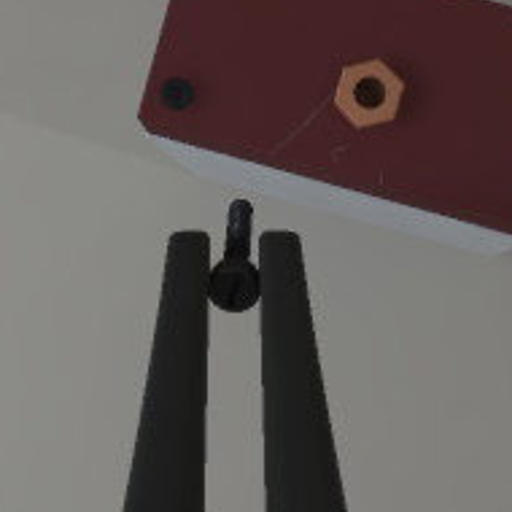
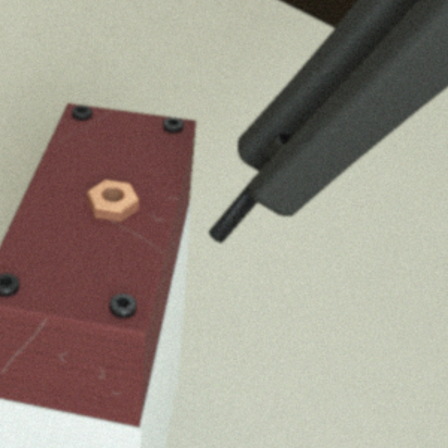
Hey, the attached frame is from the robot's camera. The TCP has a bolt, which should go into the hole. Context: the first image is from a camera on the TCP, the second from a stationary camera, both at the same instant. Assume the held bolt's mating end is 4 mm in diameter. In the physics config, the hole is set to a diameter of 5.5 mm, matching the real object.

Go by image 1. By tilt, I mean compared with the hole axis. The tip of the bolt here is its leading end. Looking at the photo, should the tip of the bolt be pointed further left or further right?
It should be pointed further left.
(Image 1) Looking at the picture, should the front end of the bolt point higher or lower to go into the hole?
lower
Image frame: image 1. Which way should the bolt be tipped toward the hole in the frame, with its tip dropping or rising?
dropping
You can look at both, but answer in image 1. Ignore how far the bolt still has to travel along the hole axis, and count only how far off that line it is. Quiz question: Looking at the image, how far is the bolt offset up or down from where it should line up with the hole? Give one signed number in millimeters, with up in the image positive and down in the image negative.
-20 mm
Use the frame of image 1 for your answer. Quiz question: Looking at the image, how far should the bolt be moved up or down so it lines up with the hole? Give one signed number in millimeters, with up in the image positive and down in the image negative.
+20 mm
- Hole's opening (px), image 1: (369, 92)
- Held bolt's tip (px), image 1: (240, 208)
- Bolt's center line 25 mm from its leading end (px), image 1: (234, 285)
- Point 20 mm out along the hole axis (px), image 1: (384, 75)
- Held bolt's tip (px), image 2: (216, 236)
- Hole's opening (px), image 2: (113, 194)
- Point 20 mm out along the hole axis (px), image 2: (115, 122)
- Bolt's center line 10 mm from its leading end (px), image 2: (243, 204)
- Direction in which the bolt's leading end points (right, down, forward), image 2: [-0.48, 0.73, 0.49]
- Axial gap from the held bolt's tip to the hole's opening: 6 mm
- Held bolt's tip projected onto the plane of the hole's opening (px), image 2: (213, 258)
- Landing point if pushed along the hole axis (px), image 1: (240, 210)
